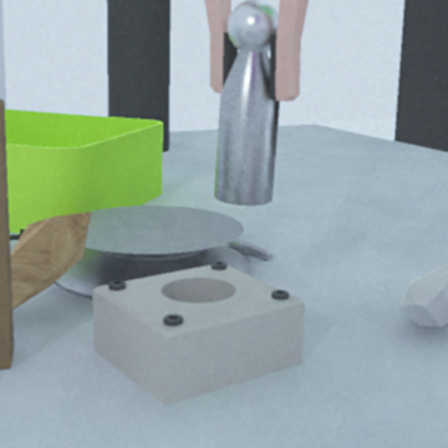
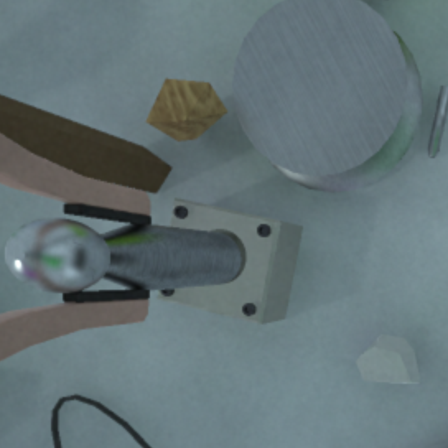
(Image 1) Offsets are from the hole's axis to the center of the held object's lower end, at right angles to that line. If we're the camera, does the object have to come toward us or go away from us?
toward us
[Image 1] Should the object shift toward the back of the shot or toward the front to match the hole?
Toward the front
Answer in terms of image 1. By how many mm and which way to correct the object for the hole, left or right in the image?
13.2 mm left
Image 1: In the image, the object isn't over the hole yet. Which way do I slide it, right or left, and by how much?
Left, 13.2 mm
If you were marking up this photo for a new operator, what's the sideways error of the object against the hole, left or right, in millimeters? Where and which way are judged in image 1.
Right, 13.2 mm
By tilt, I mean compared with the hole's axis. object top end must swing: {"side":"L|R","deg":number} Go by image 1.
{"side":"L","deg":2.3}
